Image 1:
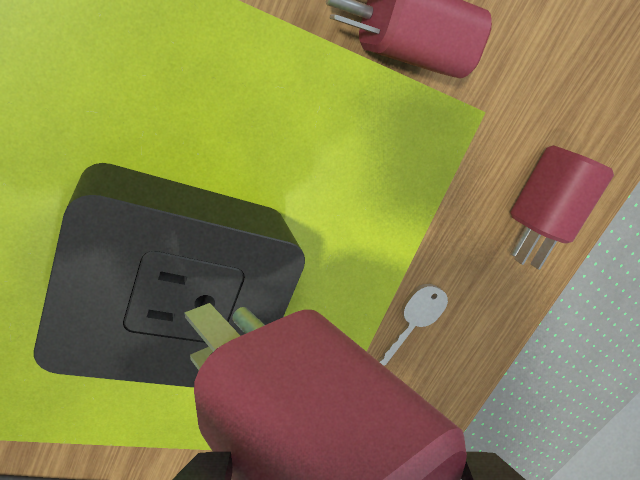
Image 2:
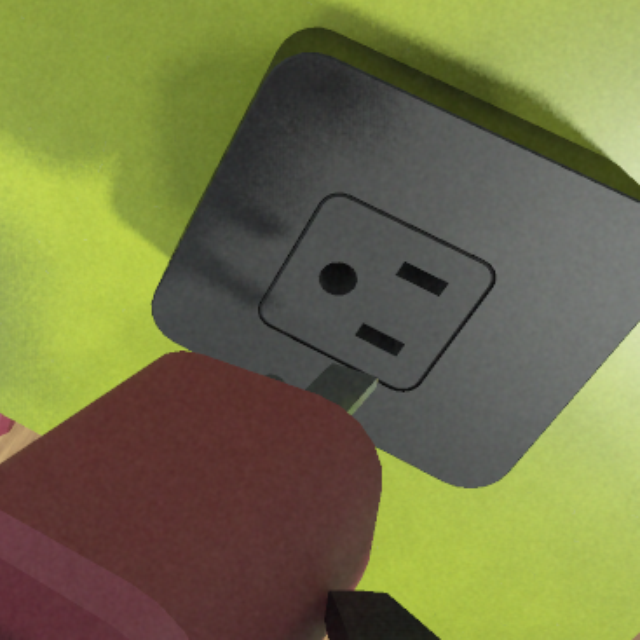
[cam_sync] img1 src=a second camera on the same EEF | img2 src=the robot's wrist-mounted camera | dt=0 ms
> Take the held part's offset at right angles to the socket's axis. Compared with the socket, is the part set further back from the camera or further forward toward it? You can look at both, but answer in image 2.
Further back

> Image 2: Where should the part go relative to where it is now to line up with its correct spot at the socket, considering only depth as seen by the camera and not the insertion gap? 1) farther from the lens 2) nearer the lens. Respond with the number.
2

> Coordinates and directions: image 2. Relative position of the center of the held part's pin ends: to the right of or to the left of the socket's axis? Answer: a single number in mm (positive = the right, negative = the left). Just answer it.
-8.6

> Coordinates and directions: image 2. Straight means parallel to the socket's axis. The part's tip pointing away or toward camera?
away

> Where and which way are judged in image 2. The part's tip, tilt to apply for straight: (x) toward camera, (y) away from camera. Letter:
x

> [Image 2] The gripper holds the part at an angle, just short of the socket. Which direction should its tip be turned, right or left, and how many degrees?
Left, 20 degrees

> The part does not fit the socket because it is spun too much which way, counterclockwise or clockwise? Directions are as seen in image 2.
counterclockwise

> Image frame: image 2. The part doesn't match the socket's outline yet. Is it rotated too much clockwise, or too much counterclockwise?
It's rotated too much counterclockwise.

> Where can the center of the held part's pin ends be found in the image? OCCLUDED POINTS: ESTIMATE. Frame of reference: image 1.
x=218, y=322

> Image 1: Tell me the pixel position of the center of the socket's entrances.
x=184, y=300

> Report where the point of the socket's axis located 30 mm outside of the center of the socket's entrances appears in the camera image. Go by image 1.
x=191, y=368

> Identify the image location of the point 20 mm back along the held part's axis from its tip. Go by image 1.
x=262, y=371

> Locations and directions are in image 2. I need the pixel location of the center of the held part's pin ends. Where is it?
x=313, y=401

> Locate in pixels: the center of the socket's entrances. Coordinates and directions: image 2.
x=371, y=295

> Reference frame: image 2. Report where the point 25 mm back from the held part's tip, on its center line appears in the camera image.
x=232, y=483

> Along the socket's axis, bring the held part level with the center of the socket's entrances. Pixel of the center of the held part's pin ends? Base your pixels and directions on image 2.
x=317, y=326

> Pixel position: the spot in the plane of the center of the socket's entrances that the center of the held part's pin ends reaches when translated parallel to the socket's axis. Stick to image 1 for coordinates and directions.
x=209, y=275

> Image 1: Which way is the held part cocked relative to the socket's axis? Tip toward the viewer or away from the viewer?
toward

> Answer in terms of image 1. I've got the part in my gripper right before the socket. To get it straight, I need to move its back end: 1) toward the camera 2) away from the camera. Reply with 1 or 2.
1

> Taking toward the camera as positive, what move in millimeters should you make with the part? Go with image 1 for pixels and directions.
-6.8 mm

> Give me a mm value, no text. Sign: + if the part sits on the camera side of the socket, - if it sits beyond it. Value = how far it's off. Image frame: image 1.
6.8
